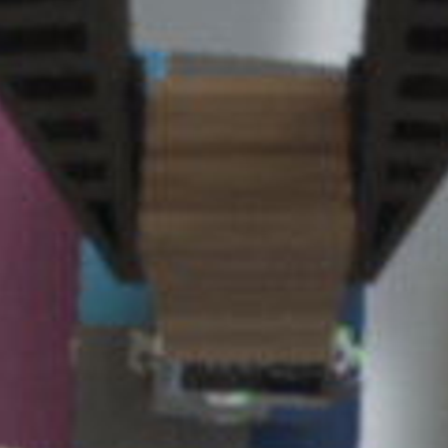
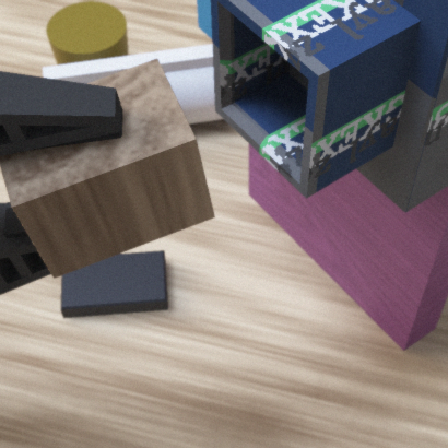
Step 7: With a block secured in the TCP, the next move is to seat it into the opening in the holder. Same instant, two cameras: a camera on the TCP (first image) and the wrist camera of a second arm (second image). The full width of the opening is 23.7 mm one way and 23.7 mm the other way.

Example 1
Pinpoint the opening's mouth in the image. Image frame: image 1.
(256, 320)

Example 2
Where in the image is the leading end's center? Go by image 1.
(245, 289)

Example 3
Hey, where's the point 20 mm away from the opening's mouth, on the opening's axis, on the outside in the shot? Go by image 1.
(273, 301)

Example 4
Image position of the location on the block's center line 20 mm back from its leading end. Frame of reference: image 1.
(245, 218)

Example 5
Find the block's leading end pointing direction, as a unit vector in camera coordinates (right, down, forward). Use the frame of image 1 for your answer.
[-0.02, 0.32, 0.95]

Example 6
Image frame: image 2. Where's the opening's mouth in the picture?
(260, 95)

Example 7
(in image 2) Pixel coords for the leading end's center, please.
(187, 139)

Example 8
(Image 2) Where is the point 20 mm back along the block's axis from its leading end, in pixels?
(90, 175)

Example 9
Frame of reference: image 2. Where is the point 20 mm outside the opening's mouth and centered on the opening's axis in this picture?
(175, 140)

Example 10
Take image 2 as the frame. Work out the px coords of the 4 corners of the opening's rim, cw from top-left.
(223, 13), (302, 81), (295, 173), (225, 107)

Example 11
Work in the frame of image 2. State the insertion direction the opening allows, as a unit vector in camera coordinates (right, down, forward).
[0.80, -0.51, 0.31]

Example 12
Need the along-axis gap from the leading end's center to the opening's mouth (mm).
16.2 mm

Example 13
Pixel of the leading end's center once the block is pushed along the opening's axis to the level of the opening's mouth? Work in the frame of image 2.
(253, 104)

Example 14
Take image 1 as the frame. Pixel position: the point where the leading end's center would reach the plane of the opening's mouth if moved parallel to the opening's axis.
(234, 306)

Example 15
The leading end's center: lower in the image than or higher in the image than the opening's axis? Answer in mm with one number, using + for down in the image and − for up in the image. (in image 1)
-2.2

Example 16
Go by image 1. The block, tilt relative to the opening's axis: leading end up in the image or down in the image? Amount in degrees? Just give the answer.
Down, 16°

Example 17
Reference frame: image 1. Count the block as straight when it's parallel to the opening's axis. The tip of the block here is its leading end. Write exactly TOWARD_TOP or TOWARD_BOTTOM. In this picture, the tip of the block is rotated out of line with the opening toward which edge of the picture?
TOWARD_BOTTOM

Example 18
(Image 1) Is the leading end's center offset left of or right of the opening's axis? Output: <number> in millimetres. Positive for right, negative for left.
-3.6

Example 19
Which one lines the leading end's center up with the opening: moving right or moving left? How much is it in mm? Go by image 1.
Right, 3.6 mm

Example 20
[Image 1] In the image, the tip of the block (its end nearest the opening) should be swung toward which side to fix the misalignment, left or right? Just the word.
left

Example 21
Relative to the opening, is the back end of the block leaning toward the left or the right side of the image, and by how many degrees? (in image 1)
Toward the left side, 6 degrees
